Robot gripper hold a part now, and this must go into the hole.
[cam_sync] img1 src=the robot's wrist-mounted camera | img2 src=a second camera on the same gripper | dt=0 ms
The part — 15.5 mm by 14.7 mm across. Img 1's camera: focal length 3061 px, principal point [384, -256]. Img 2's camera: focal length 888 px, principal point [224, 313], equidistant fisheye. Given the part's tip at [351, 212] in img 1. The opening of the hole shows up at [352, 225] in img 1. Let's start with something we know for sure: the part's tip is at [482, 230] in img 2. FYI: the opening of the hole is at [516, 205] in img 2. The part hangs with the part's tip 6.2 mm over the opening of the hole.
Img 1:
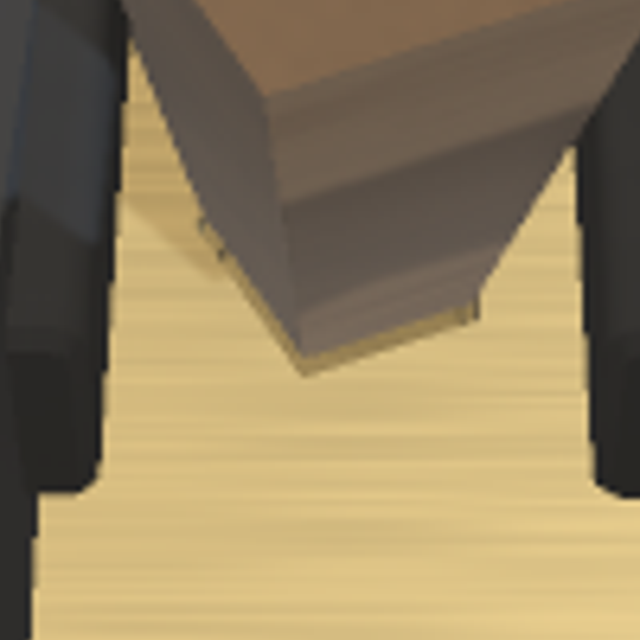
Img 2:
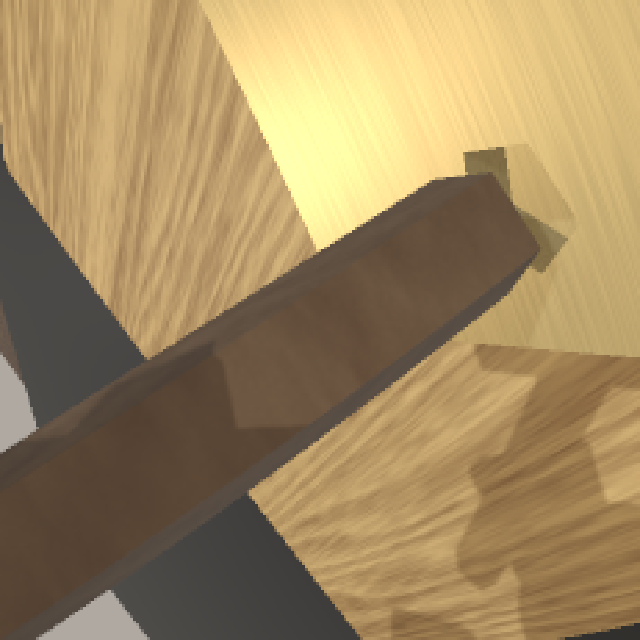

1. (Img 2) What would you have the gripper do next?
It's lined up and straight, so slide it straight in.
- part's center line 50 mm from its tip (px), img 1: [360, 80]
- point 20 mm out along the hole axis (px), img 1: [354, 185]
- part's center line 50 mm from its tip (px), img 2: [101, 493]
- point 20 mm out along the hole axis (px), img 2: [397, 290]
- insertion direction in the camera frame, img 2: [0.78, -0.50, 0.38]
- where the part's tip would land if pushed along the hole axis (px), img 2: [516, 206]
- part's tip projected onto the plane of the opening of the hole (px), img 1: [351, 224]
